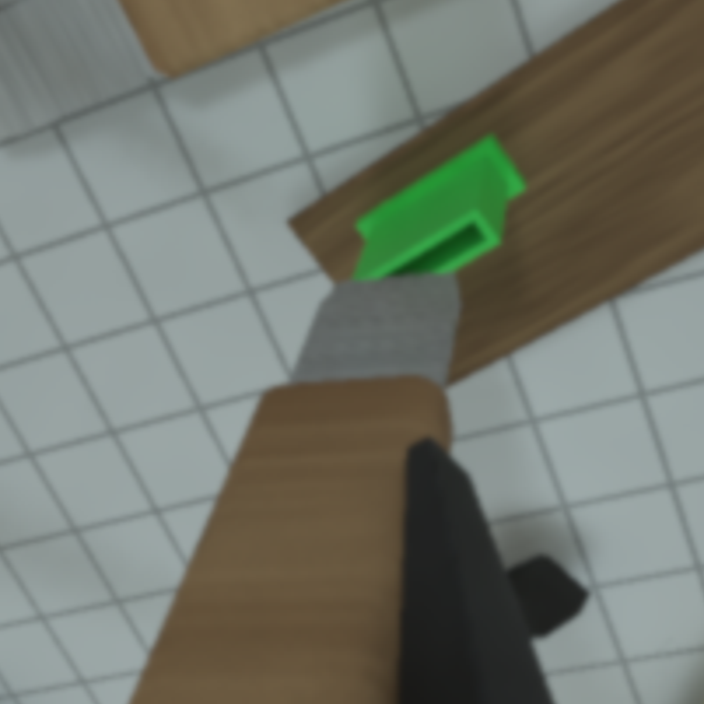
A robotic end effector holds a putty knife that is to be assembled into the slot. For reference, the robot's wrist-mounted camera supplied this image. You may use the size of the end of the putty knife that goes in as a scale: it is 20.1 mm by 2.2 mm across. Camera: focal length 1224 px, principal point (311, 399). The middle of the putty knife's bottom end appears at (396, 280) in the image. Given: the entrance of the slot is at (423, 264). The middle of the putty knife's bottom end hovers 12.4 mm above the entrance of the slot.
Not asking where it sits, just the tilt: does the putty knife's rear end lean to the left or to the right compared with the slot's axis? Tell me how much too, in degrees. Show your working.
Tip at (396, 280)
50 mm back along its center line: (339, 472)
If it were straight, that would be at (337, 471)
The difference has a component of 1.6 px to the right
At about 8.78 px/mm, that's 1.6 / 8.78 = 0.2 mm
Its rear end leans asin(0.2 / 50) = 0° that way
Answer: 0°

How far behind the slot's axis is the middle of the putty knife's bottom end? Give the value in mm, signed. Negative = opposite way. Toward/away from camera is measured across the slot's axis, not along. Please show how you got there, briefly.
Tip at (396, 280), slot at (423, 264)
Gap along the axis ≈ 12.4 mm
Pushed straight in, it lands at (407, 245)
Its miss has a component of 14.4 px toward the viewer
Scale that way ≈ 5.8 px/mm
Offset = 14.4 / 5.8 = 2.5 mm
Answer: -2.5

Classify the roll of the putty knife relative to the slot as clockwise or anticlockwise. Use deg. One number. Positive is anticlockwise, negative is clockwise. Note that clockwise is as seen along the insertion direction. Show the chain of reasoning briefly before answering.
Across its tip, its midline runs from (339, 285) to (455, 274)
Matched to the slot, that would run from (350, 308) to (445, 250)
So it's rolled about 27° clockwise
Answer: -27

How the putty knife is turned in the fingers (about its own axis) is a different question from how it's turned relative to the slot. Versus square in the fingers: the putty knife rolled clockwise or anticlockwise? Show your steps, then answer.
Across its tip, its midline runs from (339, 285) to (455, 274)
Square in the fingers, that would run from (350, 308) to (445, 250)
So it's rolled about 27° clockwise
Answer: Clockwise
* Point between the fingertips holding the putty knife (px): (339, 503)
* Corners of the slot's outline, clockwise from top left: (361, 289), (473, 220), (487, 239), (375, 306)
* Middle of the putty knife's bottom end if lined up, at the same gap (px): (413, 300)
